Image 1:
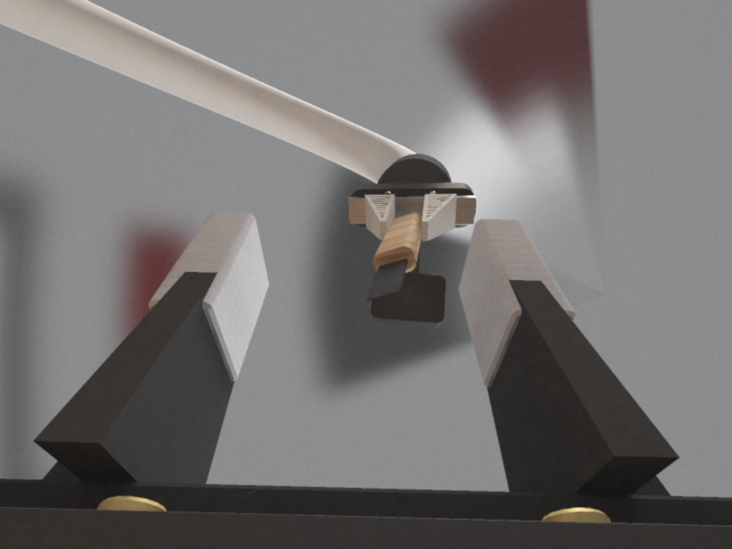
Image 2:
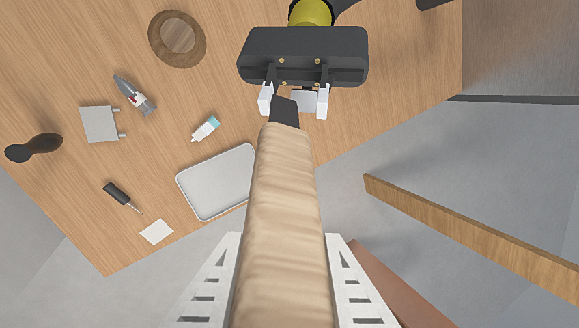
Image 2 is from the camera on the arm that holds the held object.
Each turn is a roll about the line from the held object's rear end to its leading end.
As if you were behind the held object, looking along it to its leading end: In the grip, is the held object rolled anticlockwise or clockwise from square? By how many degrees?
18° clockwise
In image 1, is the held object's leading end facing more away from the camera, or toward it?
Toward
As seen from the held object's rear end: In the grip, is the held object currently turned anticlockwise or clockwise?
Clockwise
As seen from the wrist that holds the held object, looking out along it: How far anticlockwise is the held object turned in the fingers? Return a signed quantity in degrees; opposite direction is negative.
-18
